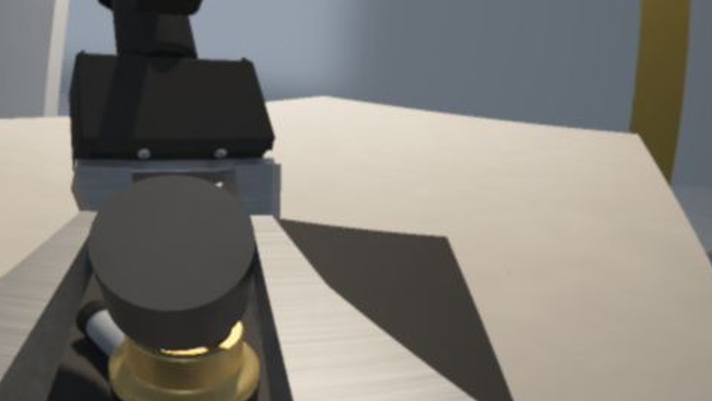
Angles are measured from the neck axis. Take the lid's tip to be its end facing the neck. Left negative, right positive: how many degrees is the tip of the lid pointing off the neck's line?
2.6°
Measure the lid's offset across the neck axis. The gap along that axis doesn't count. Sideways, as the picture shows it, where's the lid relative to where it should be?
Too far left
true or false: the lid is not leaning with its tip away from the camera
false
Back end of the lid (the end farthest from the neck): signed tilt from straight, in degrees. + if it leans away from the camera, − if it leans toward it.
-32.2°
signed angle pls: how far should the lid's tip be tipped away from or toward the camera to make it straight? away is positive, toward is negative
-32.2°
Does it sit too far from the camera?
No.
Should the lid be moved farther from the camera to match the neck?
Yes
